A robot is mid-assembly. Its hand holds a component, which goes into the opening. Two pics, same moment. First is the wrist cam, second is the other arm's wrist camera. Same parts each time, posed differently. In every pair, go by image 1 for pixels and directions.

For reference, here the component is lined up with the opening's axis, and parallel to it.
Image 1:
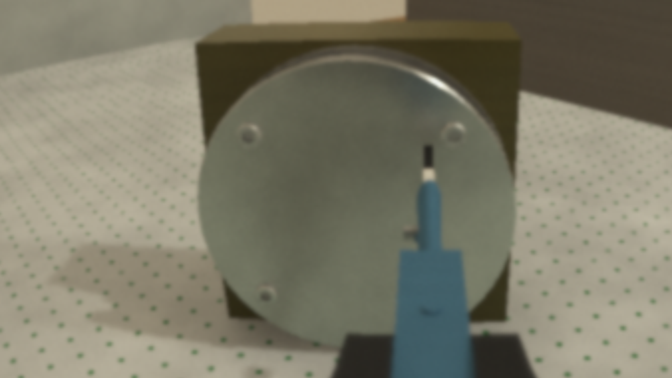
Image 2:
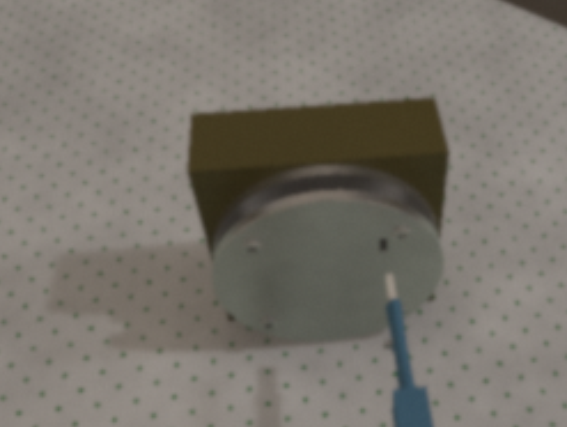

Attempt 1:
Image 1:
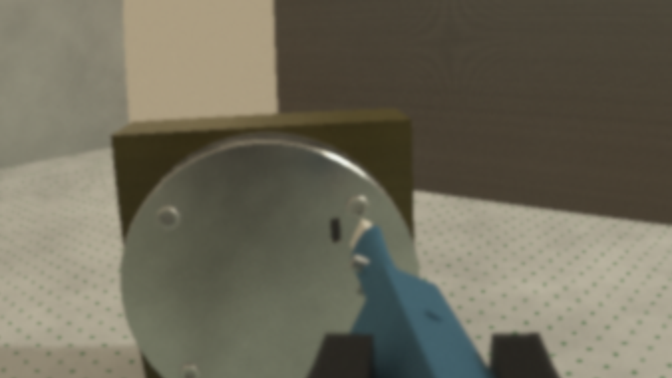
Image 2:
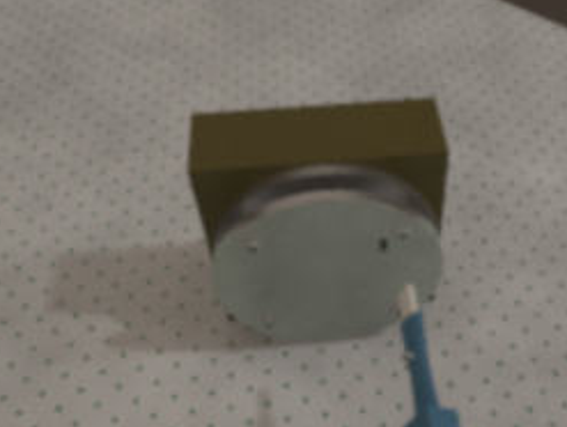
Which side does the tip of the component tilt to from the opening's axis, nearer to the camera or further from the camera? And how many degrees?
0°
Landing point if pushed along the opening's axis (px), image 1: (349, 204)
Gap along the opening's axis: 2.54 cm

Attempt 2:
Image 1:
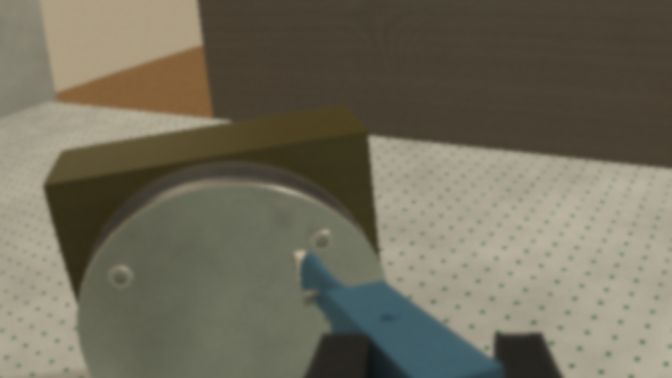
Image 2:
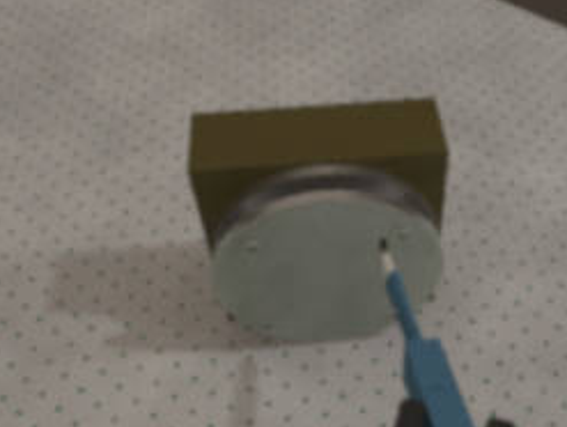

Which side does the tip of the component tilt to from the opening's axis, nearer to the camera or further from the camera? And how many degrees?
12° further
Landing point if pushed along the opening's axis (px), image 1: (291, 240)
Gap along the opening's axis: 1.30 cm

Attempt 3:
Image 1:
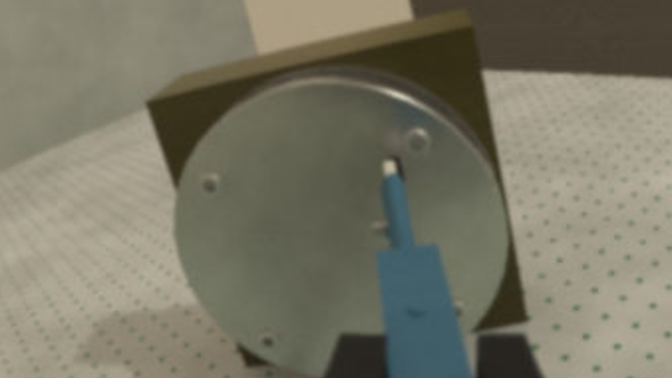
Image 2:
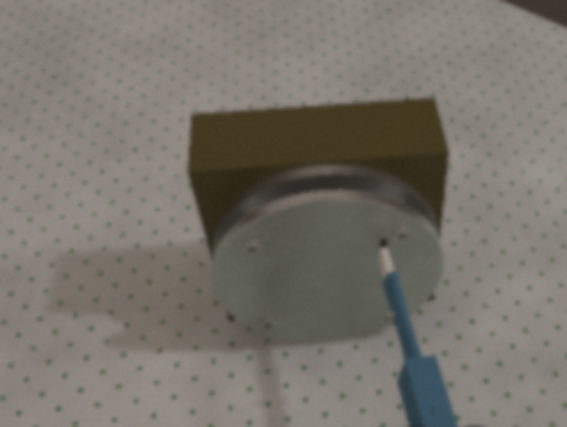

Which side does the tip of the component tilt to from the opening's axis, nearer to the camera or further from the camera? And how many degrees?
1° nearer
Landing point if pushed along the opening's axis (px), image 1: (390, 166)
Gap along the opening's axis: 0.47 cm

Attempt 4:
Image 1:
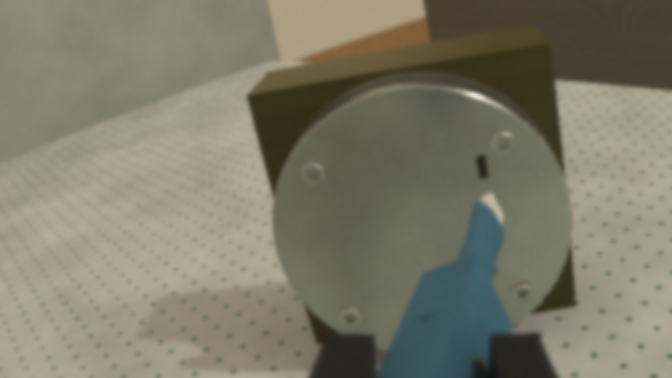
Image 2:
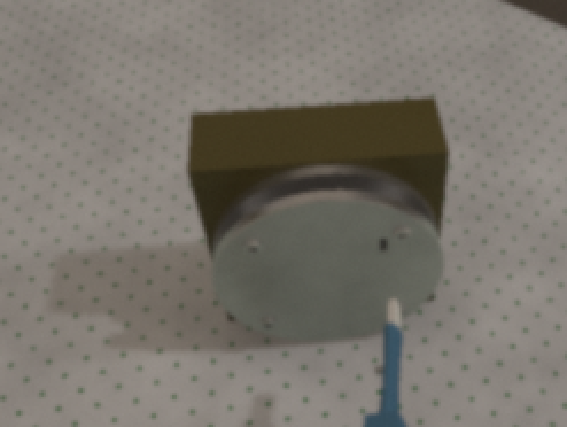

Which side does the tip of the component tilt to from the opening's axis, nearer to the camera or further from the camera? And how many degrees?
7° further
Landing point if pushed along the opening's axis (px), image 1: (483, 163)
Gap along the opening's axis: 2.66 cm
